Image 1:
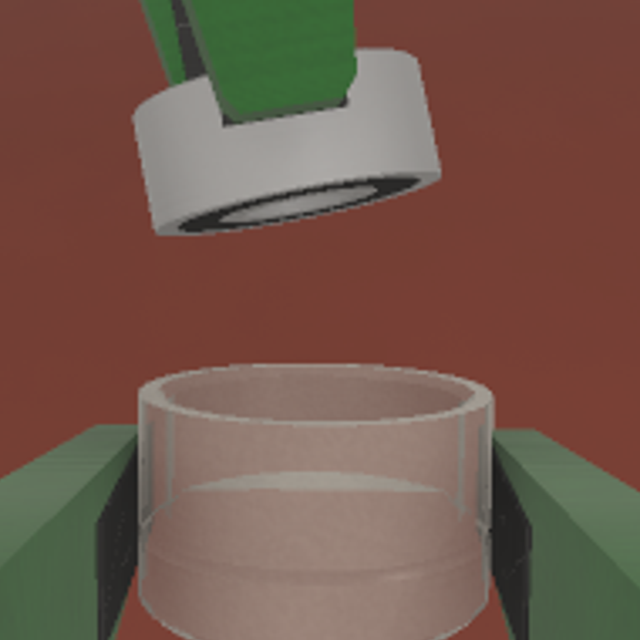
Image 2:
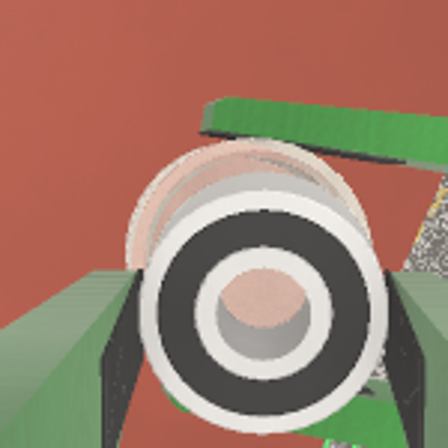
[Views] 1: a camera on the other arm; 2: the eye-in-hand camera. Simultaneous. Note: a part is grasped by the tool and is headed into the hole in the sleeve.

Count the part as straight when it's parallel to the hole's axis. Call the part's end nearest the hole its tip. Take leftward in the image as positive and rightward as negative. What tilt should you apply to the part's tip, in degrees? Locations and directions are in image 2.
9.3°
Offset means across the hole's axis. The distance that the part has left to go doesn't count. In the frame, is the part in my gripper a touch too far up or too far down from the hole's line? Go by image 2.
down
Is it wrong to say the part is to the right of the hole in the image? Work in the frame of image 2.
Yes
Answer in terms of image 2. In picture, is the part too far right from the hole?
No
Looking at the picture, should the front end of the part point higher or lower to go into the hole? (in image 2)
lower
